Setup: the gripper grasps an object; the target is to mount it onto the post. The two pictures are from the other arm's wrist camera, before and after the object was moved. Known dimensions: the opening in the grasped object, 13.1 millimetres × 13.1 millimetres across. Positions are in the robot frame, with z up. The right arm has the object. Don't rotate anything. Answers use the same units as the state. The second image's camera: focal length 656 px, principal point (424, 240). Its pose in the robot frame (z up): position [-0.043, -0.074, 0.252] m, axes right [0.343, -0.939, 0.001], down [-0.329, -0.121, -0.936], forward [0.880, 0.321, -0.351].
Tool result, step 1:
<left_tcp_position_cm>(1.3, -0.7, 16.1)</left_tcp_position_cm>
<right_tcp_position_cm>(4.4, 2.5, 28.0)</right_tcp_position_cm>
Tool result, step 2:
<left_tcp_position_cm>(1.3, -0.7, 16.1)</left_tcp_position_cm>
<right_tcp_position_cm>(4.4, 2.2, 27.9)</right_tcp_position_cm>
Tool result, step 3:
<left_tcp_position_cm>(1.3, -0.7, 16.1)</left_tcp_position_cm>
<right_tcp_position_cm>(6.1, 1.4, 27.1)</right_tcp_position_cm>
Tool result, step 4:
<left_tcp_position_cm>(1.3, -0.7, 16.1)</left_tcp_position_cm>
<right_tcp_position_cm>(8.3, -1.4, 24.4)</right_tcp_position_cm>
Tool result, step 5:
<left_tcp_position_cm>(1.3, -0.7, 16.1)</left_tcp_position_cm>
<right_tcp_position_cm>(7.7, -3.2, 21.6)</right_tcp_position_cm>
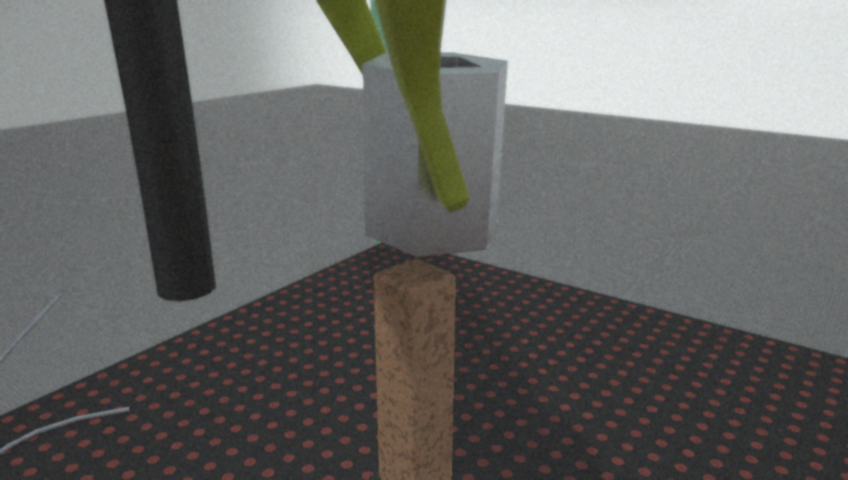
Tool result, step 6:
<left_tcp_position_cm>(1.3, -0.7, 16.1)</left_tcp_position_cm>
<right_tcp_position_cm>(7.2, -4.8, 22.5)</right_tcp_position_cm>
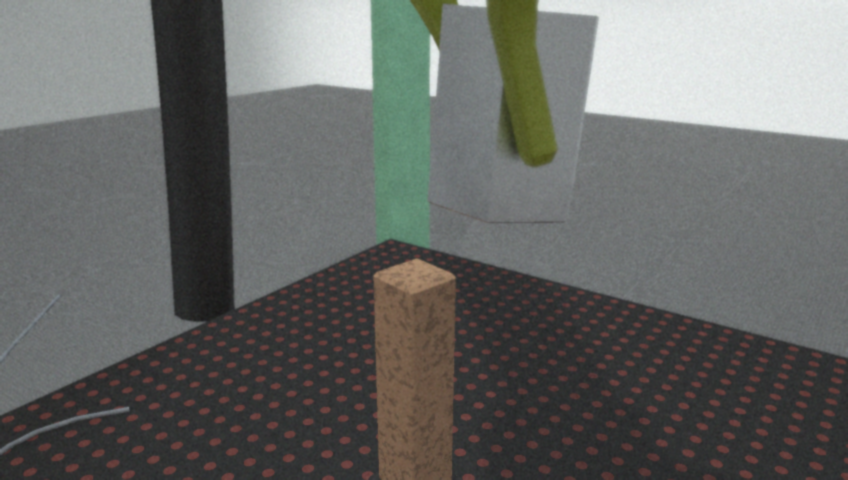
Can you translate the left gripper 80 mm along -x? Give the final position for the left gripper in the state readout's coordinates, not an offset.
(-6.7, -0.7, 16.1)
